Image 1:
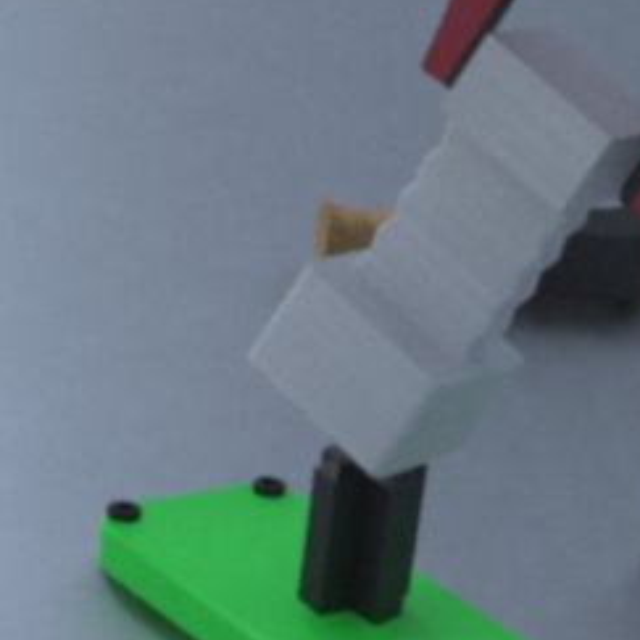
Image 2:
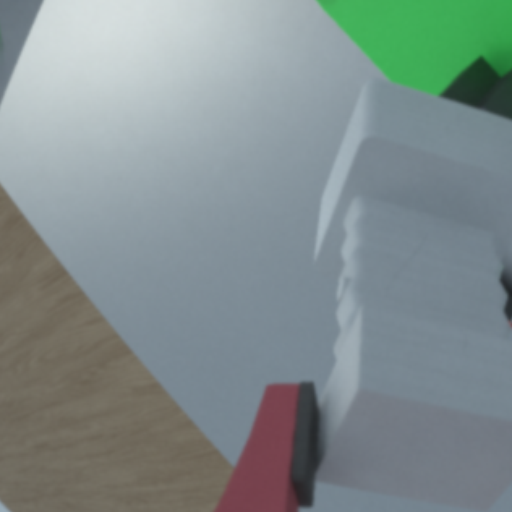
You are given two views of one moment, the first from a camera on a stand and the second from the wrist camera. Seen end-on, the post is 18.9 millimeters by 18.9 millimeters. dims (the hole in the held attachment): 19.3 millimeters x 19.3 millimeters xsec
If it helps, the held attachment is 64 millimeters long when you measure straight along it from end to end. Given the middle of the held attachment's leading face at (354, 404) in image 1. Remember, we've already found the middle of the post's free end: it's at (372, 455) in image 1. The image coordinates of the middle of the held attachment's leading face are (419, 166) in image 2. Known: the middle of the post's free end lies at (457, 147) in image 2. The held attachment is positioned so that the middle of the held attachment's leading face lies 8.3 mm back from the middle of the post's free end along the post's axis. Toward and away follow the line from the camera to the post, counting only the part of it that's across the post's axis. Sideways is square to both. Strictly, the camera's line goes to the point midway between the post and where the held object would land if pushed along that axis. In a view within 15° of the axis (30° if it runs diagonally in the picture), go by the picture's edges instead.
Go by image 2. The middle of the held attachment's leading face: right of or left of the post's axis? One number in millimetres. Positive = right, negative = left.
-3

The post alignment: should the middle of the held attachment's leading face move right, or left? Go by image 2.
right

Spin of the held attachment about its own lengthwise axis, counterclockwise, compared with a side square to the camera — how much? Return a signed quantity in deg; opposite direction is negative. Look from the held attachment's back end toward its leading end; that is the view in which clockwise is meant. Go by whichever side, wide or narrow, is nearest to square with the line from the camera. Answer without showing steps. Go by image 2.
-22

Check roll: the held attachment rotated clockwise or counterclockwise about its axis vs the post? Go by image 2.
counterclockwise

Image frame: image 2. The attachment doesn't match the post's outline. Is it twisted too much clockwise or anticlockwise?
anticlockwise

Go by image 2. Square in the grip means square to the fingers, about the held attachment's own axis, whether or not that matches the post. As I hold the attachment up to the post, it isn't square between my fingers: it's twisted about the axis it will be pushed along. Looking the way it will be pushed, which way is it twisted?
Clockwise

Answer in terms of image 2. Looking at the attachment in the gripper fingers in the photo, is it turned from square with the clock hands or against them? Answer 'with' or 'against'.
with

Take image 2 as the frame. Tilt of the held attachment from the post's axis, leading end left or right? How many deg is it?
23° left

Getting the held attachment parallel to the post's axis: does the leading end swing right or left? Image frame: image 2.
right

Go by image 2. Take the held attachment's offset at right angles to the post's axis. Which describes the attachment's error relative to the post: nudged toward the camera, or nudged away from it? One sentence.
It's nudged away from the camera.

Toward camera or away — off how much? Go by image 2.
3 mm away from the camera.
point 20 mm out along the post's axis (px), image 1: (389, 339)
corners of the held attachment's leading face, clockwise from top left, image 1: (242, 356), (335, 332), (463, 450), (375, 481)
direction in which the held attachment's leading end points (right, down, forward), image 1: [-0.47, 0.69, 0.55]
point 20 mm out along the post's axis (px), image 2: (413, 201)
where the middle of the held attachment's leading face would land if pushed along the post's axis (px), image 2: (437, 145)
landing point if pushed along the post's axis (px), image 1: (348, 452)
